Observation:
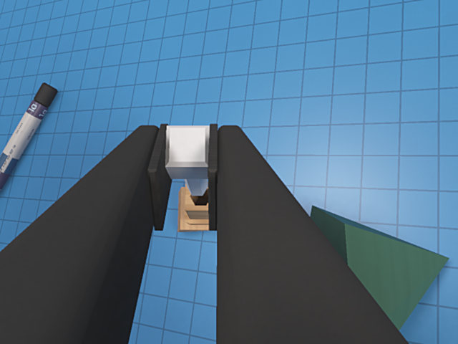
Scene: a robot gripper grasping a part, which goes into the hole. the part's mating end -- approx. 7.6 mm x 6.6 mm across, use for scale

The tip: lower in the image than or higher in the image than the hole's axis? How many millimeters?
0 mm
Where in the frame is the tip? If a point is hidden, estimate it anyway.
[197, 186]
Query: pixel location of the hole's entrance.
[200, 196]
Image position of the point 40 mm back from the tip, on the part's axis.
[188, 151]
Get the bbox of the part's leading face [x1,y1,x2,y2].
[187, 177, 207, 195]
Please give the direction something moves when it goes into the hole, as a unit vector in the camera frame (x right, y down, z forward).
[0.00, 0.26, 0.96]
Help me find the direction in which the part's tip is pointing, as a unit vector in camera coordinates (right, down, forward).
[0.00, 0.26, 0.97]
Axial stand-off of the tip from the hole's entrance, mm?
Unclear when looking along the axis: roughly 9 to 26 mm. A side view would help.
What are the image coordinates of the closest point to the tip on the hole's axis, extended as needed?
[198, 185]
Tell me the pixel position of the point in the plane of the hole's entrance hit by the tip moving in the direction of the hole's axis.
[199, 196]
